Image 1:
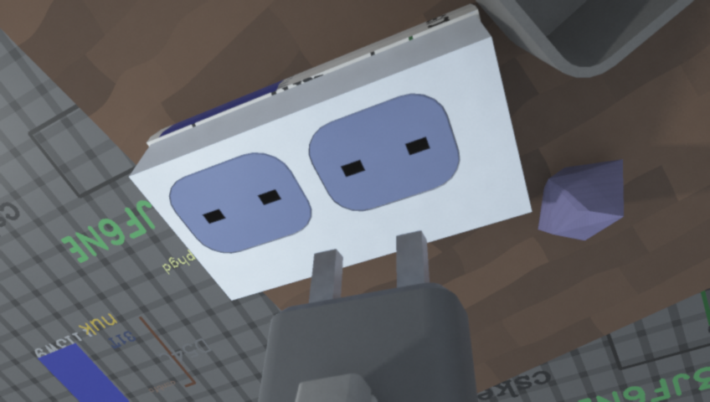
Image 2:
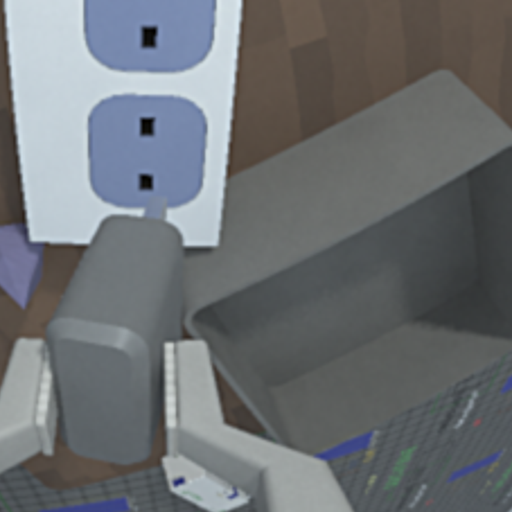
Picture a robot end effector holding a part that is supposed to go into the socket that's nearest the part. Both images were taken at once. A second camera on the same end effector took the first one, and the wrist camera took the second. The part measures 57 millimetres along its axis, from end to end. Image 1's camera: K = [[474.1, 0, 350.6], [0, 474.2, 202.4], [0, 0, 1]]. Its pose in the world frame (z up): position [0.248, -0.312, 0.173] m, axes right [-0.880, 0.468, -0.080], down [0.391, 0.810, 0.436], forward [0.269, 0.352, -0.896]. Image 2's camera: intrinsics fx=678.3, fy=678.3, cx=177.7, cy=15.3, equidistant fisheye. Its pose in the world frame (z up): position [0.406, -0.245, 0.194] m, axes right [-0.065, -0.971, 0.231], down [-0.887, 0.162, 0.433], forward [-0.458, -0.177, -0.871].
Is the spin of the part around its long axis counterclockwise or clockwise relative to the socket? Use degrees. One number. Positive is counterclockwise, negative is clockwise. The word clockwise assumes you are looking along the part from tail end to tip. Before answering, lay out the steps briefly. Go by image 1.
Across its tip, its midline runs from (317, 255) to (424, 233)
Matched to the socket, that would run from (317, 255) to (424, 234)
So it's rolled about 2° counterclockwise
=> 2
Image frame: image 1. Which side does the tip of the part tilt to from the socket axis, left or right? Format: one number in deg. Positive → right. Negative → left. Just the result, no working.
4
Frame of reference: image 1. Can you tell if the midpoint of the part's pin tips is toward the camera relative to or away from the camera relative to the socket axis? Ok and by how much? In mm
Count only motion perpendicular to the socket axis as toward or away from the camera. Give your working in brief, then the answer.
Image 1: tip at (368, 245), socket at (384, 157)
Image 2: tip at (158, 240), socket at (146, 155)
Let g be the gap along the axis, d the offset away from image 1's camera, and s the offset to the right in image 1
s ≈ -6.2 mm
In image 1 it looks 20.9 mm out along the axis: 0.52 g + 0.85 d + 0.03 s = 20.9
In image 2 it looks 22.1 mm out along the axis: 0.61 g - 0.23 d + 0.76 s = 22.1
Solving: g = 43.3 mm, d = -1.7 mm
=> Toward, 1.7 mm
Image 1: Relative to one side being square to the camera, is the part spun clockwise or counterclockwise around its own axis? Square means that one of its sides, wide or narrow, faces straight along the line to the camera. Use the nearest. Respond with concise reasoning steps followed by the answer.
Across its tip, its midline runs from (317, 255) to (424, 233)
Square to the camera, that would run from (311, 243) to (426, 246)
So it's rolled about 24° counterclockwise
=> Counterclockwise
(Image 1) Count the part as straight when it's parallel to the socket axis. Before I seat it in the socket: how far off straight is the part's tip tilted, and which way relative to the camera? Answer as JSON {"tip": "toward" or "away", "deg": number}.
{"tip": "toward", "deg": 14}
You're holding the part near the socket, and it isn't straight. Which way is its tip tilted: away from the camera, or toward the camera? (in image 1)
toward
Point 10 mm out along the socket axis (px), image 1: (386, 174)
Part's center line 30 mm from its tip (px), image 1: (365, 366)
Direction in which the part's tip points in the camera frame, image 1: [0.04, -0.78, 0.62]
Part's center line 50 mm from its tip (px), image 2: (106, 382)
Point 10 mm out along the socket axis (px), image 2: (146, 175)
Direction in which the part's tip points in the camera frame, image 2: [0.18, -0.30, 0.94]
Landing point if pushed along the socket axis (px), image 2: (158, 141)
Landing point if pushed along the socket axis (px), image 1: (365, 154)
